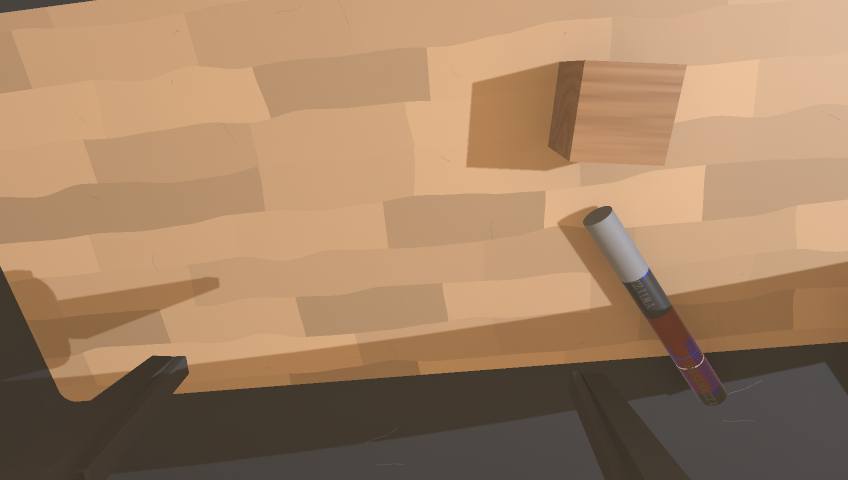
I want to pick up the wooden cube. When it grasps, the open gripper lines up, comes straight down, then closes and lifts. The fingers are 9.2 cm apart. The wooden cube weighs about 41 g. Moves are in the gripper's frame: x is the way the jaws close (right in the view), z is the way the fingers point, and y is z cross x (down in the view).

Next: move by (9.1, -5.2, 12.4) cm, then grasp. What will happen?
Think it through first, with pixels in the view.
Open fingertips: (507, 111) and (711, 117)
Their height above the table: 2.3 cm
Way in: clear.
The fingers overlap it by 1.8 cm from their tips.
Width at the pads: 4.0 cm
Once gripped, the pads press on it head-on.
Weight: about 41 g
Center of mass: (608, 110), 0.2 cm horizontally from the middle of where it's gripped
The pads can hold that.
Answer: It's held firmly, and lifts cleanly.
